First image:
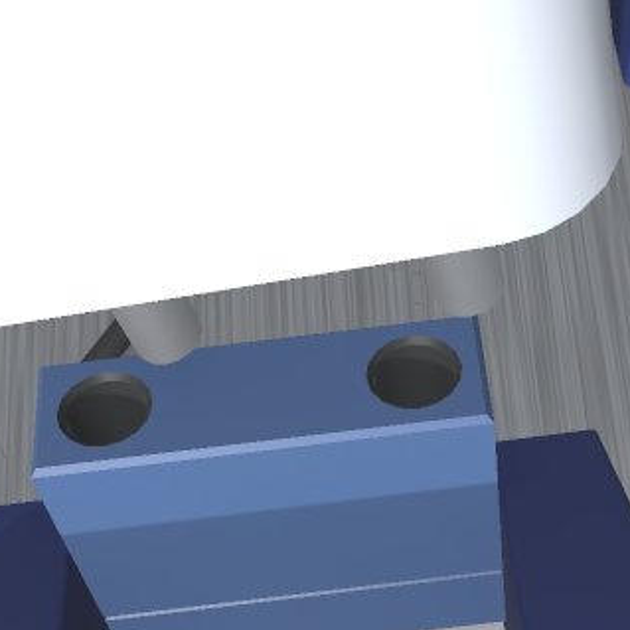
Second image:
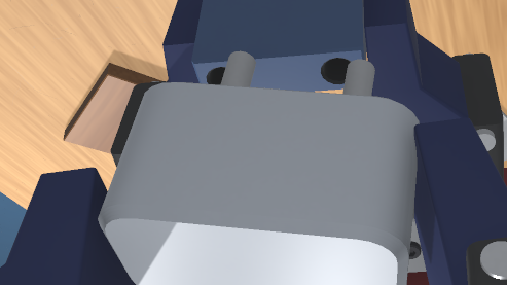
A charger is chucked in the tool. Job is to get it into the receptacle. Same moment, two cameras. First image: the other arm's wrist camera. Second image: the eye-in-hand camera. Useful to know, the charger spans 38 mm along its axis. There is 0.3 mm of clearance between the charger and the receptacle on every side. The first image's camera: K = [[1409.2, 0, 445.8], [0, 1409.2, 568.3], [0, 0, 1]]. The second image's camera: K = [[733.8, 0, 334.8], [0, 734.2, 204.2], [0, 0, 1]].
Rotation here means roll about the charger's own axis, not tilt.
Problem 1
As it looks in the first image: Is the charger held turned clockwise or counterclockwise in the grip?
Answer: clockwise

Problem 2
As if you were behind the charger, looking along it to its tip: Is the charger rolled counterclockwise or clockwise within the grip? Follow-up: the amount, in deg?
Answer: 2° clockwise

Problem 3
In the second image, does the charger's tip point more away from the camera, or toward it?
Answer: away

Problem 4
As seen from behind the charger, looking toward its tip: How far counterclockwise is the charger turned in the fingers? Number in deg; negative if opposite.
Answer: -2

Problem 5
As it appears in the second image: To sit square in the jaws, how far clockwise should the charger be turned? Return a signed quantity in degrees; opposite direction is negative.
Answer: -2
